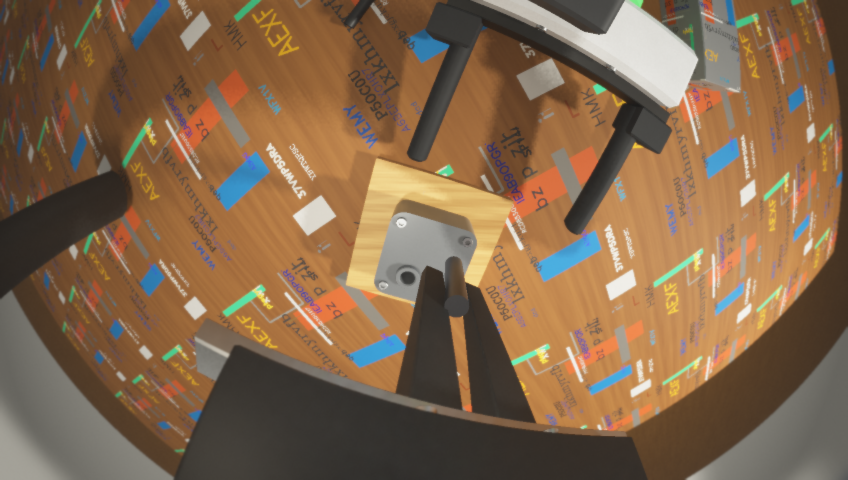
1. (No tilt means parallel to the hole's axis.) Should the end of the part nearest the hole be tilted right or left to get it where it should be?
left
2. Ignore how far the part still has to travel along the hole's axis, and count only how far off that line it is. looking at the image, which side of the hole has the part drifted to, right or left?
right
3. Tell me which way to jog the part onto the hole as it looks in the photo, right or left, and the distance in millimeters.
Left, 21.8 millimeters
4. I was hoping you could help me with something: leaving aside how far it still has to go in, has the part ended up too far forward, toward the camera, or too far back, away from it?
forward
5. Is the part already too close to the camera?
Yes
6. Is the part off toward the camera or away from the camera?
toward the camera
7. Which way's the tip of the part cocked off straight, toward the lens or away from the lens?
Away
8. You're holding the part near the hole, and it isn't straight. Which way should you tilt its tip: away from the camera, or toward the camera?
toward
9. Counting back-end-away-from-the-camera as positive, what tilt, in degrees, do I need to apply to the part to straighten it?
11 degrees
